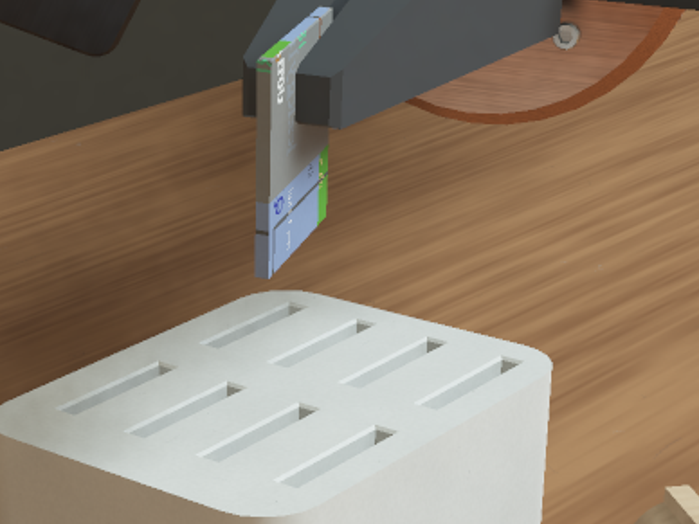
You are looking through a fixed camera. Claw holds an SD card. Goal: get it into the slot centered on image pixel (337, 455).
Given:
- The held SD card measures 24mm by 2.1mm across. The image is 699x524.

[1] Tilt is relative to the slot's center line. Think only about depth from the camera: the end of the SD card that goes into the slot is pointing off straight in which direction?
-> Away from the camera
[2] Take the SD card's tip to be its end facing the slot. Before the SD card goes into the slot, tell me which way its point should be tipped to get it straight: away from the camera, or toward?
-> Toward
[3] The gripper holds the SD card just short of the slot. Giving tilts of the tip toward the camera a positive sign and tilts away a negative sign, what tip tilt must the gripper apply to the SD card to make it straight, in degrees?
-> +6°
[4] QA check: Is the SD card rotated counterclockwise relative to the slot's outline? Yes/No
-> Yes
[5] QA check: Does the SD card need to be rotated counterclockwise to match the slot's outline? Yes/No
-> No
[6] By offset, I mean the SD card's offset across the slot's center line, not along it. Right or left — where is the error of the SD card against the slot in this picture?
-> Left
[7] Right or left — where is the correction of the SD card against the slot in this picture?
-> Right
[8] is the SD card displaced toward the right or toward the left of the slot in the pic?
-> toward the left
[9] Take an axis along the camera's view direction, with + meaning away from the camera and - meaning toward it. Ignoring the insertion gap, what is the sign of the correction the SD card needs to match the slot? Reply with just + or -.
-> +
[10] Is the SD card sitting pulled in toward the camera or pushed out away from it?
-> Pulled in toward the camera, 2 mm.
